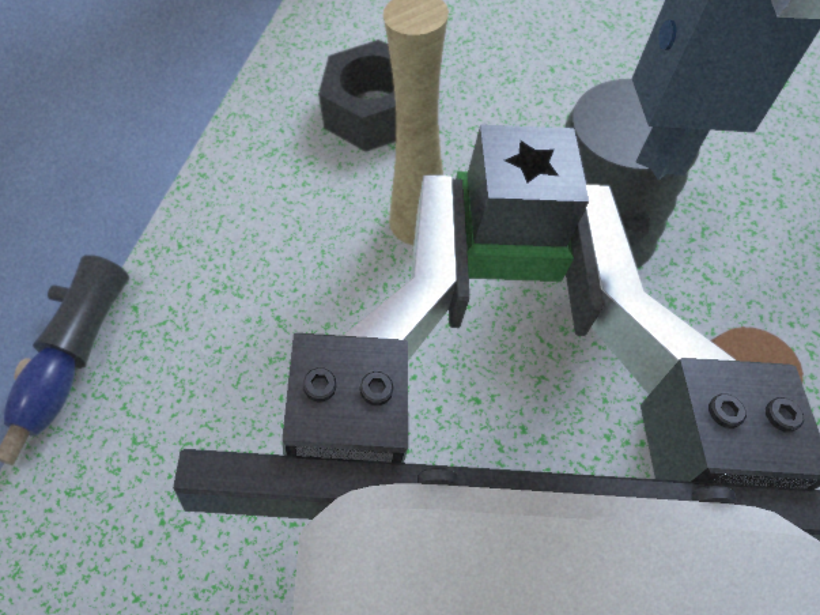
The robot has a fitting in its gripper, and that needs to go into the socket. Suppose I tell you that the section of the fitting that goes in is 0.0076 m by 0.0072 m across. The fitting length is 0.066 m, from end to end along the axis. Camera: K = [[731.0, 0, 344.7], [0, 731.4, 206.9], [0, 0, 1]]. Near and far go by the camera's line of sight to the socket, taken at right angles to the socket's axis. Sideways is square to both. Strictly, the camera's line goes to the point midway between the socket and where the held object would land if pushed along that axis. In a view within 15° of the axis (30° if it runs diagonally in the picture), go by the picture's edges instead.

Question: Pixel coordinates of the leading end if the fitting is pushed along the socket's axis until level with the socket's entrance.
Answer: [650, 180]
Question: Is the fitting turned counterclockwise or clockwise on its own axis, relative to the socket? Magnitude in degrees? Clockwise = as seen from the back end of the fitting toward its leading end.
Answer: clockwise, 1°
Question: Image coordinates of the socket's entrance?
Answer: [532, 161]
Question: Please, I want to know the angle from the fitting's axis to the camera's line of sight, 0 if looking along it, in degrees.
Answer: 51°
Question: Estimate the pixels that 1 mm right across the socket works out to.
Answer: 6.1
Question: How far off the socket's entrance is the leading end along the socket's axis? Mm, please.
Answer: 4.1 mm
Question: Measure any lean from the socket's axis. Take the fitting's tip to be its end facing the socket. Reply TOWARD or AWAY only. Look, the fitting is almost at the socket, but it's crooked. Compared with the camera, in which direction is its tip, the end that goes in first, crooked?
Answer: TOWARD
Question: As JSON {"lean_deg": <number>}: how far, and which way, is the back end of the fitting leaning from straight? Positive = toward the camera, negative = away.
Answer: {"lean_deg": -5}
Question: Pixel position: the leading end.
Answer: [659, 164]
